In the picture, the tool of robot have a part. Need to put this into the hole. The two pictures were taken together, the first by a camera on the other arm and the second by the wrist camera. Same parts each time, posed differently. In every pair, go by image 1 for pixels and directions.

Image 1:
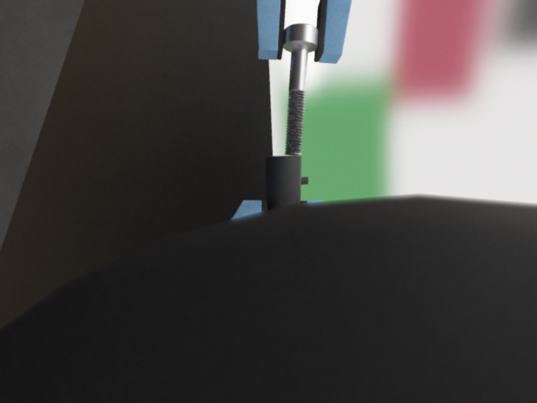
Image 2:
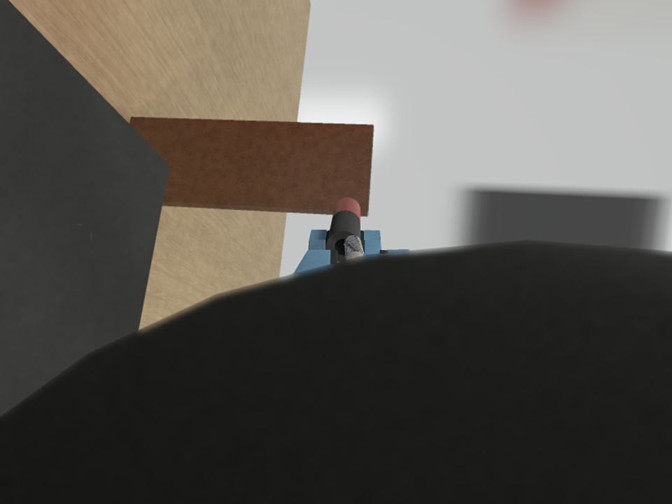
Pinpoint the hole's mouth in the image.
[283, 156]

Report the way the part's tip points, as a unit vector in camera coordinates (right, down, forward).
[-0.06, 1.00, 0.07]

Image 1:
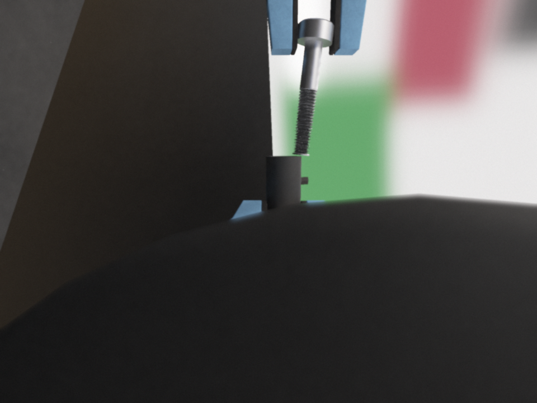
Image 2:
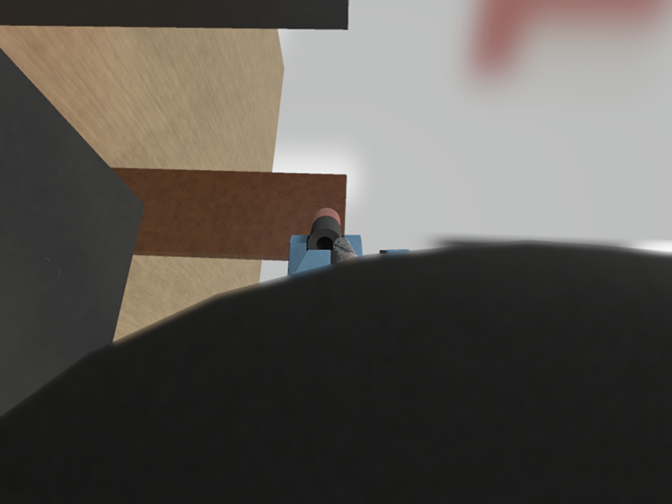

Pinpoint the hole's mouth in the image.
[283, 156]

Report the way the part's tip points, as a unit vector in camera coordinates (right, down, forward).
[-0.10, 0.98, 0.17]

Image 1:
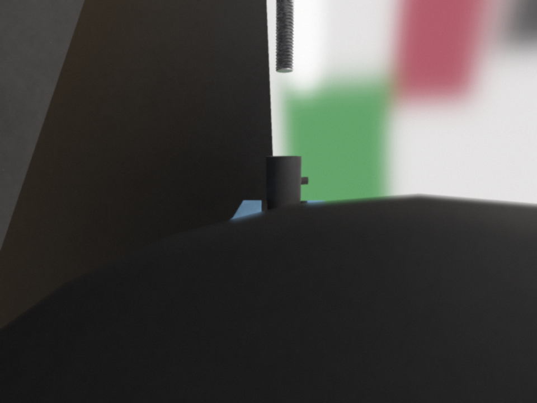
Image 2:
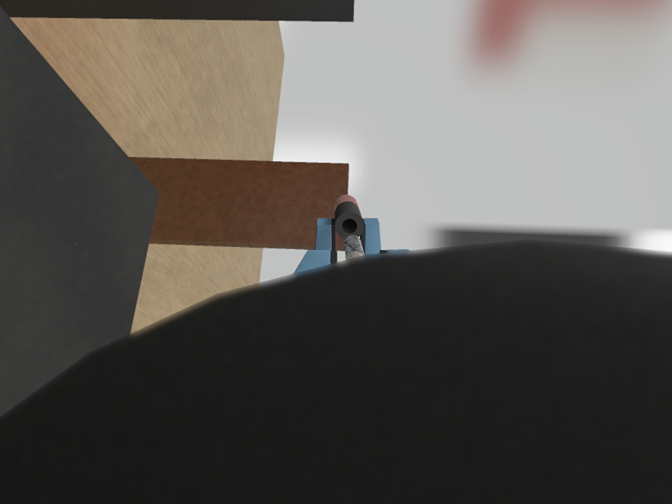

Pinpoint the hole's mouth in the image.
[283, 156]

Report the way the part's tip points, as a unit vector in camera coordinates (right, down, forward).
[0.00, 0.99, 0.16]

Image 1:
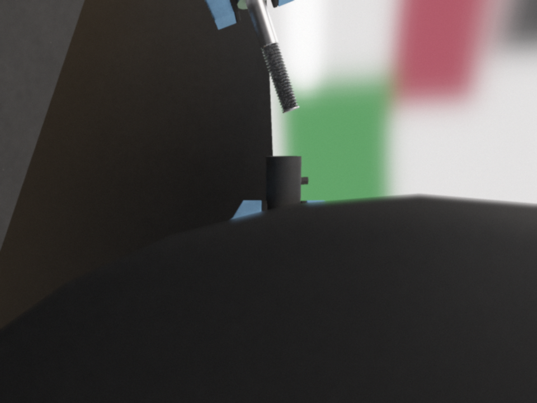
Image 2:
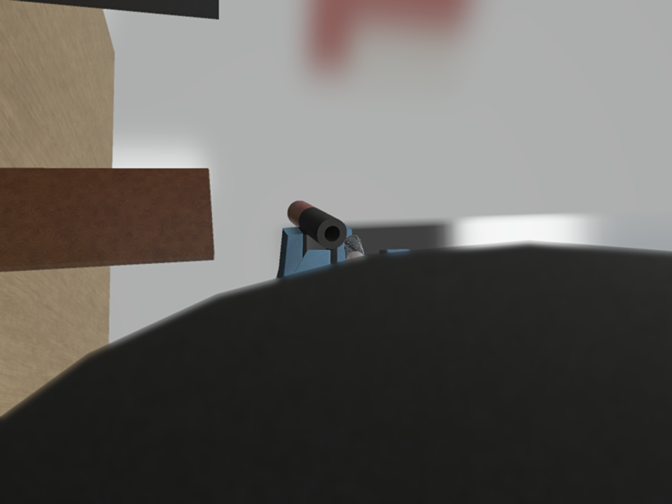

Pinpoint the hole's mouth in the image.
[283, 156]

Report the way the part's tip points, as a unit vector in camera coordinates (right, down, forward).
[0.33, 0.93, 0.16]

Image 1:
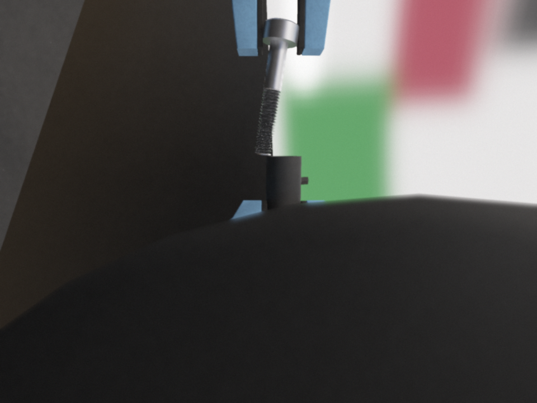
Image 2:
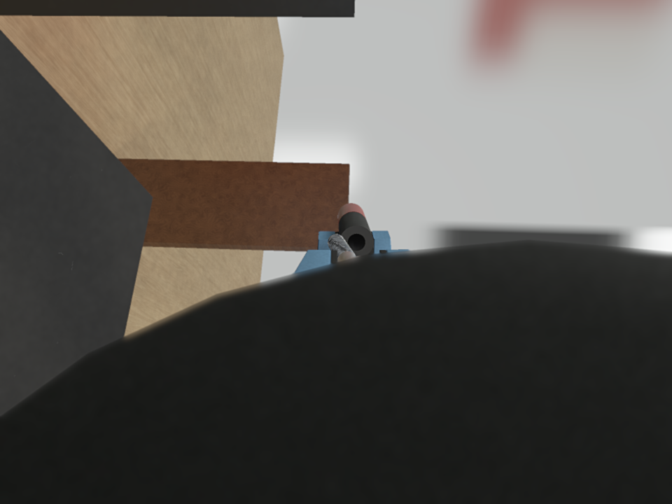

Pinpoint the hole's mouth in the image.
[283, 156]

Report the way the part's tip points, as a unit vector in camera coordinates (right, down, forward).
[-0.15, 0.97, 0.18]
